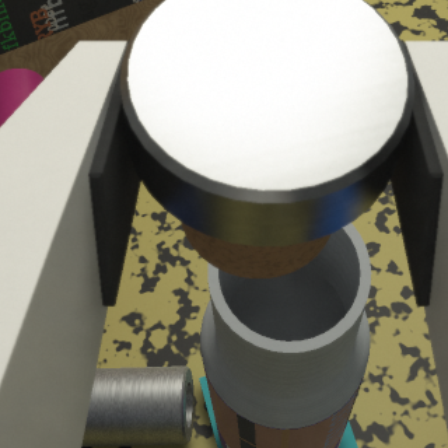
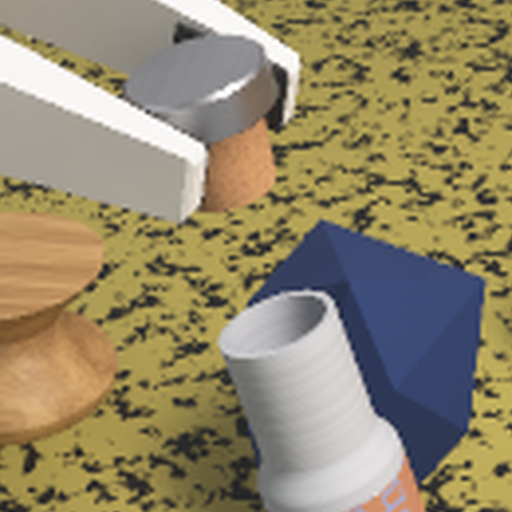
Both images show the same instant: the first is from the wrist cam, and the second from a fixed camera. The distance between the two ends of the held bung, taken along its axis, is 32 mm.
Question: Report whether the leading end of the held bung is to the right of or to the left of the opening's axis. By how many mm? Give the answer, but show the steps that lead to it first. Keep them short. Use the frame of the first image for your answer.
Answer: Leading end at (257, 206), opening at (289, 269)
Gap along the axis ≈ 34.2 mm
Pushed straight in, it lands at (259, 287)
Its miss has a component of 29.7 px to the left
Scale that way ≈ 5.74 px/mm
Offset = 29.7 / 5.74 = 5.2 mm
Final answer: 5.2 mm left

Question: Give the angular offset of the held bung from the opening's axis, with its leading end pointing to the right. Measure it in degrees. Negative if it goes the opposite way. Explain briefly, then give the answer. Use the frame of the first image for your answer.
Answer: Leading end at (257, 206)
30 mm back along its center line: (267, 78)
If it were straight, that would be at (255, 99)
The difference has a component of 11.4 px to the right
At about 8.65 px/mm, that's 11.4 / 8.65 = 1.3 mm
Its rear end leans asin(1.3 / 30) = 2° that way, so its leading end points to the left
Final answer: -2

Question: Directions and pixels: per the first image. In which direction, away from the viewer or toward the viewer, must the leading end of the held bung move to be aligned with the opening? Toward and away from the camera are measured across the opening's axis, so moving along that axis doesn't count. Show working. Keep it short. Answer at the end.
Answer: The first image: leading end at (257, 206), opening at (289, 269)
The second image: leading end at (230, 186), opening at (276, 323)
Let g be the gap along the axis, d the offset away from the first image's camera, and s the offset to the right in the first image
s ≈ -5.2 mm
In the first image it looks 8.5 mm out along the axis: 0.34 g + 0.94 d + 0.04 s = 8.5
In the second image it looks 33.4 mm out along the axis: 0.9 g - 0.3 d - 0.32 s = 33.4
Solving: g = 34.2 mm, d = -3.1 mm
Final answer: away

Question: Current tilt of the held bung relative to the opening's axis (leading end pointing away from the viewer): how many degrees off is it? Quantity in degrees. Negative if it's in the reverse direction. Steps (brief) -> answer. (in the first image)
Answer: Leading end at (257, 206)
30 mm back along its center line: (267, 78)
If it were straight, that would be at (255, 99)
The difference has a component of 22.2 px away from the viewer
At about 7.42 px/mm, that's 22.2 / 7.42 = 3.0 mm
Its rear end leans asin(3.0 / 30) = 6° that way, so its leading end points toward the viewer
Final answer: -6
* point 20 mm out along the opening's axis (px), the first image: (292, 225)
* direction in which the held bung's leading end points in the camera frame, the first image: [-0.05, 0.62, 0.78]
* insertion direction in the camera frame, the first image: [0.00, 0.55, 0.84]
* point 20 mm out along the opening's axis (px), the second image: (249, 250)
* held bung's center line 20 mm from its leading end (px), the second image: (207, 113)
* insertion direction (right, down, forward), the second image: [0.30, 0.90, 0.31]
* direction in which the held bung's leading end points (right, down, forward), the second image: [0.23, 0.89, 0.39]
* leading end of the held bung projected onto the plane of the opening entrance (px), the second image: (277, 311)
